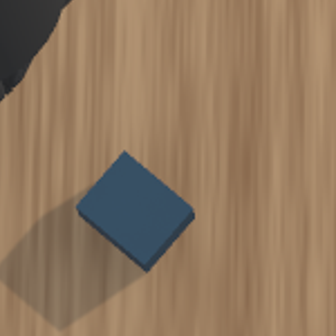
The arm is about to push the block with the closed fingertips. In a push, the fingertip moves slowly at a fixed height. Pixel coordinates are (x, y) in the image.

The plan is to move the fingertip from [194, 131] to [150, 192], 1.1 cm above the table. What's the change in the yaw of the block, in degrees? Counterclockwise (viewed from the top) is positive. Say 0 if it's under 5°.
0
